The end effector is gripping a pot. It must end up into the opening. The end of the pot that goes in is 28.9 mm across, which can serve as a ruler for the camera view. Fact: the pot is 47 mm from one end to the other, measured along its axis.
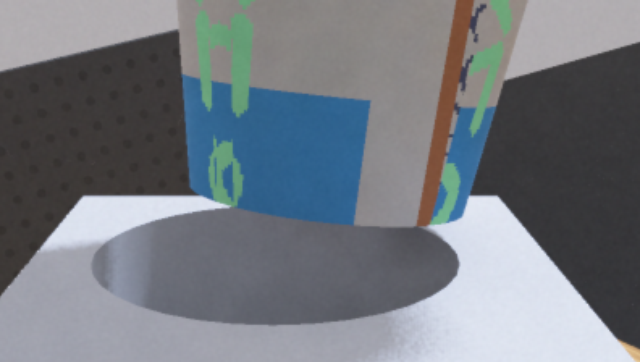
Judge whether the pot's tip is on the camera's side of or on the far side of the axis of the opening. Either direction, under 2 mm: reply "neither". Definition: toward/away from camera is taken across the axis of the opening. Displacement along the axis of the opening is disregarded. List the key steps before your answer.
Tip at (326, 196), opening at (275, 253)
Gap along the axis ≈ 4.7 mm
Pushed straight in, it lands at (325, 238)
Its miss has a component of 15.5 px away from the camera
Scale that way ≈ 2.94 px/mm
Offset = 15.5 / 2.94 = 5.3 mm
=> Far side

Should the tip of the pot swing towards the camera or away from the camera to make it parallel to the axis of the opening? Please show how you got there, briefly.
If it were straight, the pot would be seen about 75° from end-on
It's seen about 81° from end-on
Its tail end leans 81 - 75 = 6° away from the camera, so its tip points towards the camera
=> Away

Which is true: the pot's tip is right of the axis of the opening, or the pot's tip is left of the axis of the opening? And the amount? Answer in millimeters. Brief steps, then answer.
Tip at (326, 196), opening at (275, 253)
Gap along the axis ≈ 4.7 mm
Pushed straight in, it lands at (325, 238)
Its miss has a component of 50.0 px right
Scale that way ≈ 9.44 px/mm
Offset = 50.0 / 9.44 = 5.3 mm
=> Right, 5.3 mm

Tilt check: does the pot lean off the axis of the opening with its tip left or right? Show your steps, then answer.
Tip at (326, 196)
10 mm back along its center line: (337, 97)
If it were straight, that would be at (328, 97)
The difference has a component of 9.2 px right
At about 9.89 px/mm, that's 9.2 / 9.89 = 0.9 mm
Its tail end leans asin(0.9 / 10) = 5° that way, so its tip points left
=> Left

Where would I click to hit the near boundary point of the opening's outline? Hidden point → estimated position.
(269, 325)

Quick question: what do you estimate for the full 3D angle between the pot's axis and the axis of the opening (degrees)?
7°
